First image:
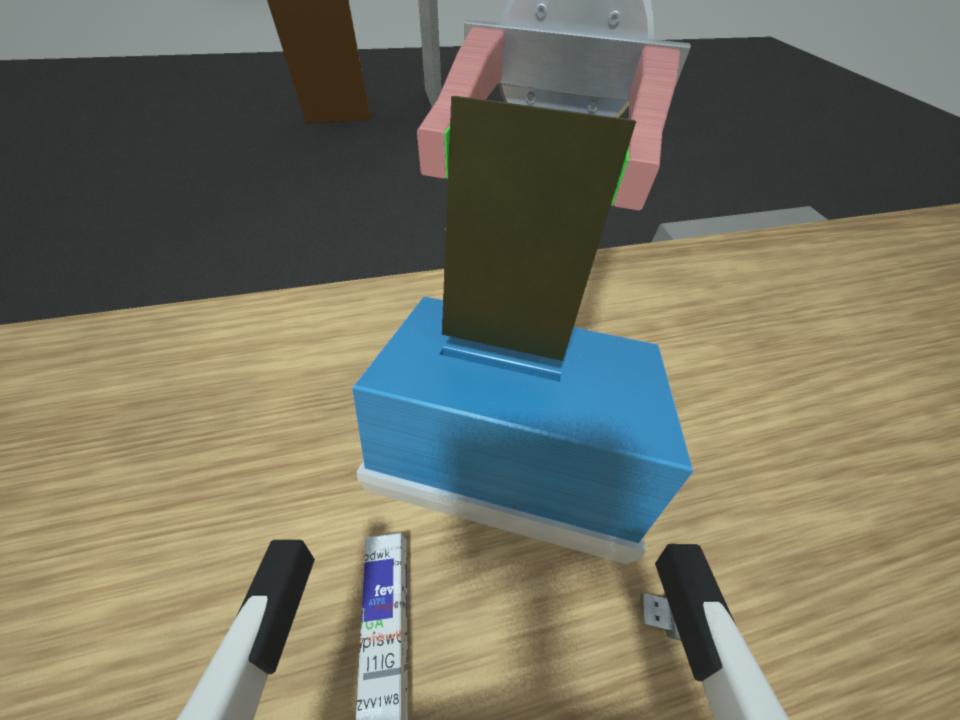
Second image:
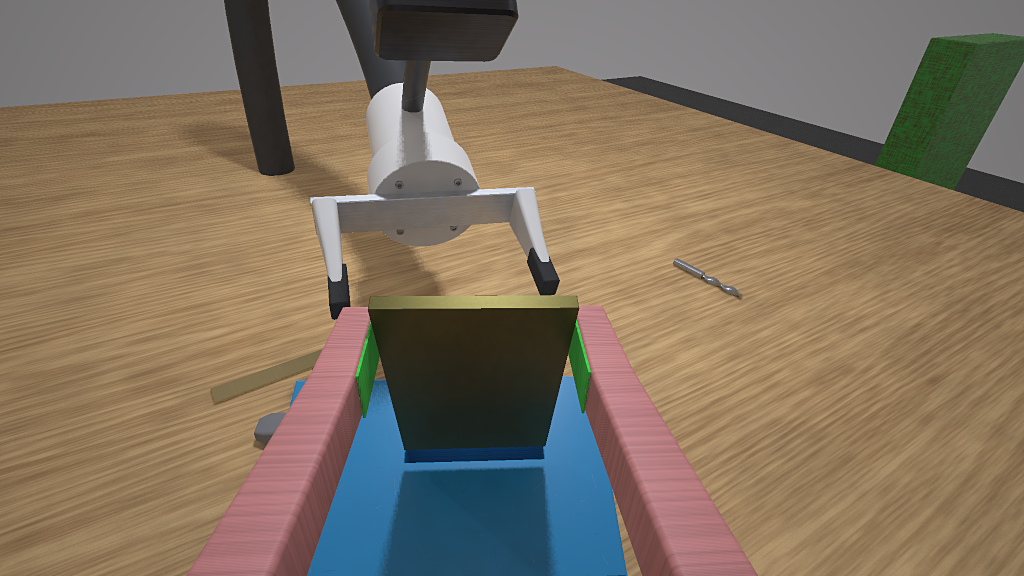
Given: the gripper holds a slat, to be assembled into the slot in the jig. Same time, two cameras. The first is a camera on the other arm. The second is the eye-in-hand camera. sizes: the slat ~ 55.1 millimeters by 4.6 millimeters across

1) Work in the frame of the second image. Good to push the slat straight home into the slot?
Yes. It's lined up and straight, so push it straight in.
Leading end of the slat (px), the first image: [502, 345]
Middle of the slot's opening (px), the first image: [499, 363]
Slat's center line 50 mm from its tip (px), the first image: [520, 234]
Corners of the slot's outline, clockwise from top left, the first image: [443, 346], [560, 372], [559, 381], [439, 354]
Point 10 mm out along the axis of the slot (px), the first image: [502, 346]
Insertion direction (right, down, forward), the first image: [-0.10, 0.78, 0.61]
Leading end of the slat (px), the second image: [475, 442]
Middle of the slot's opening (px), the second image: [474, 453]
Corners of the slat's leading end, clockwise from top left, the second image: [405, 438], [544, 435], [545, 446], [404, 450]
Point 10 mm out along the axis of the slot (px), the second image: [474, 443]
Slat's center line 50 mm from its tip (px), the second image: [475, 376]
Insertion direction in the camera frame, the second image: [-0.05, 0.65, 0.76]
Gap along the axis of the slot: 10.5 mm
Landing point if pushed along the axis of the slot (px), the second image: [475, 453]
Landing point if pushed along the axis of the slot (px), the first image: [499, 363]
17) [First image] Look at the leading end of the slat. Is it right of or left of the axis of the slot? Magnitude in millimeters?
Left, 0.3 mm
